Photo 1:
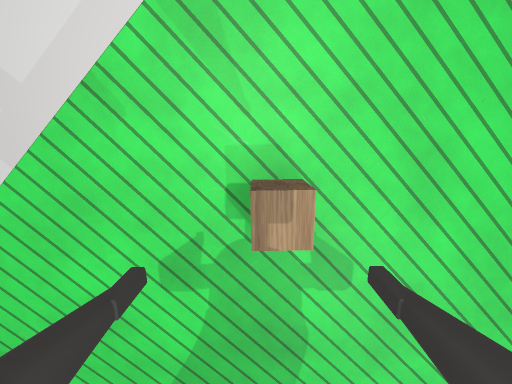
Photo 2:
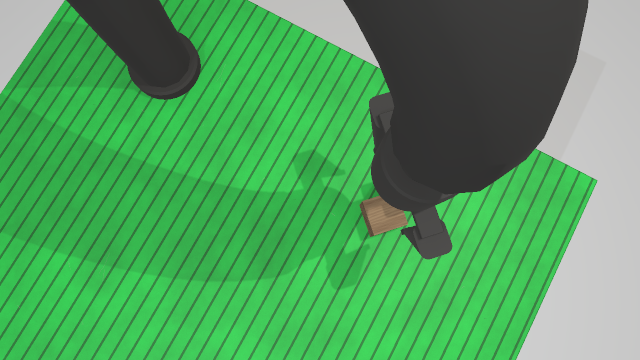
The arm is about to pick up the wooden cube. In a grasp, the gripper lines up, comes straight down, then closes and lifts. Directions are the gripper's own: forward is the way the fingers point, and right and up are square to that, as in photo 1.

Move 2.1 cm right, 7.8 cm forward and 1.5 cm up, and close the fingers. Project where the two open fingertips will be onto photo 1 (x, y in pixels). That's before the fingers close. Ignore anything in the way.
(227, 190) and (343, 189)

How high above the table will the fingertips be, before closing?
2.5 cm

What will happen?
It's held firmly, and lifts cleanly.

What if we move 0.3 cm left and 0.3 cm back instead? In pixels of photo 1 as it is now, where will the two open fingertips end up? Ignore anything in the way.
(135, 279) and (364, 278)

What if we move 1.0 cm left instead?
(120, 274) and (340, 273)
